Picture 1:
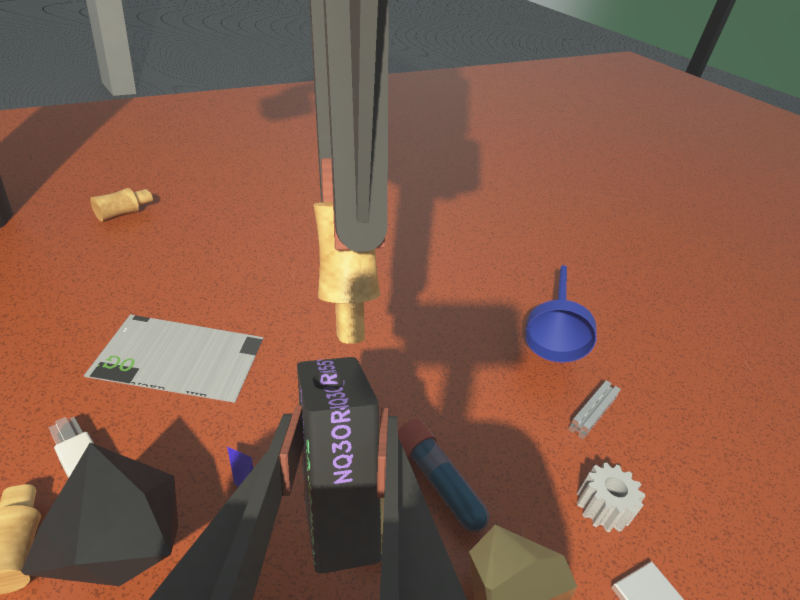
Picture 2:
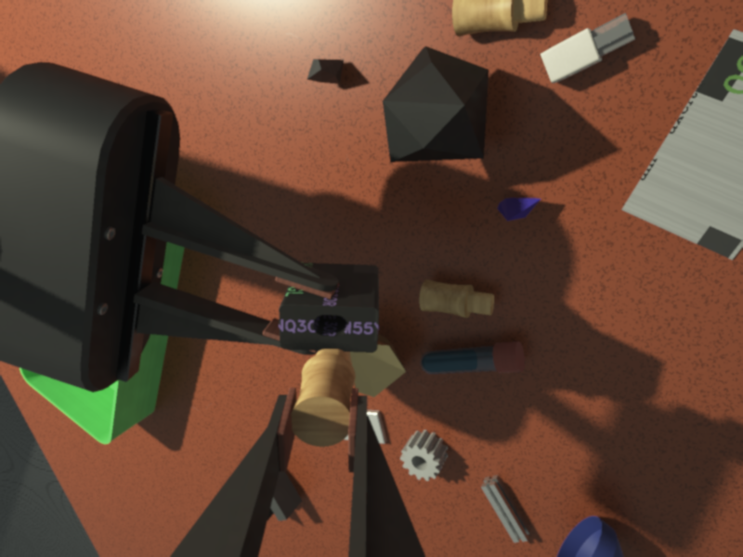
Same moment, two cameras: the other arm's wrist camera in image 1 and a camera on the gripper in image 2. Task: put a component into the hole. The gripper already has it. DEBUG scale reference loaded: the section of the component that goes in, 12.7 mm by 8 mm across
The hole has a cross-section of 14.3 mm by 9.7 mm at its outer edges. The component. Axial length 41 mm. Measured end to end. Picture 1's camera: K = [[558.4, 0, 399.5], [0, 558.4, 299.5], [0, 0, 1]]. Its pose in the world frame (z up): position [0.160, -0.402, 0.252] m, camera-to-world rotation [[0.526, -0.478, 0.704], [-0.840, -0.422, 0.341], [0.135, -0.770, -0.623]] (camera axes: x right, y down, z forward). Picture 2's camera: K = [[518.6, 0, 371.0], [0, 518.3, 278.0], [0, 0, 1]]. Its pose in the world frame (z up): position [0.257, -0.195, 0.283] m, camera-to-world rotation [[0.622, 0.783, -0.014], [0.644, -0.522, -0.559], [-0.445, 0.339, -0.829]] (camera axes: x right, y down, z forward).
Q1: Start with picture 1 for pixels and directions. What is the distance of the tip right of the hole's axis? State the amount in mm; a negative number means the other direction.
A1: 7.3
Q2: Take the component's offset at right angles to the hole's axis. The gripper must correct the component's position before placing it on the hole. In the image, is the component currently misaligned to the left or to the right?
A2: To the right
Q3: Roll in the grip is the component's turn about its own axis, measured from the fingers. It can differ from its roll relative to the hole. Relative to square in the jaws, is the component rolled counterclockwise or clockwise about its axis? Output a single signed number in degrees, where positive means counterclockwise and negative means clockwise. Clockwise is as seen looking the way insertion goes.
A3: 0
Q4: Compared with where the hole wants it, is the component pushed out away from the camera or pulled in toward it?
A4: Pushed out
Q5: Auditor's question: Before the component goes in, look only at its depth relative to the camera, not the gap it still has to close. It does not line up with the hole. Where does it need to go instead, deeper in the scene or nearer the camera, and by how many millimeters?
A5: Nearer the camera, 2.6 mm
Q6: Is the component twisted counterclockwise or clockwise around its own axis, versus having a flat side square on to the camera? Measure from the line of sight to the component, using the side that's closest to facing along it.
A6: counterclockwise
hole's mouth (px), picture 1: (328, 380)
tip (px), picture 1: (350, 337)
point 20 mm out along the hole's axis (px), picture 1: (326, 318)
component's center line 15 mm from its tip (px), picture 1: (349, 290)
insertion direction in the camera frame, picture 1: [0.01, 0.97, 0.25]
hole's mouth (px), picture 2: (330, 325)
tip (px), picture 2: (331, 357)
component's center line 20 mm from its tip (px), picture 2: (327, 385)
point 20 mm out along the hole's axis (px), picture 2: (325, 349)
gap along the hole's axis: 13.0 mm
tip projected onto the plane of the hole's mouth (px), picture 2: (334, 342)
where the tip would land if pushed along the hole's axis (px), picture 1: (351, 376)
